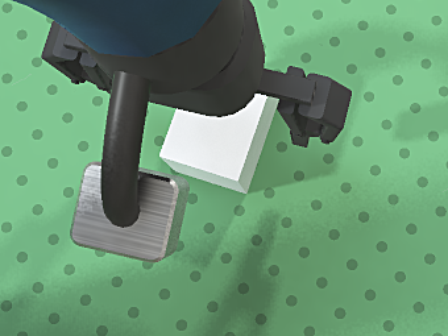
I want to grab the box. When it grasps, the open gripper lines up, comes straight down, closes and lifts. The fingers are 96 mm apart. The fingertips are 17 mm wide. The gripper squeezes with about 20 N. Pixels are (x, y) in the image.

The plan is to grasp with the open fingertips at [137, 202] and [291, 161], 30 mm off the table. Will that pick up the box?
No.
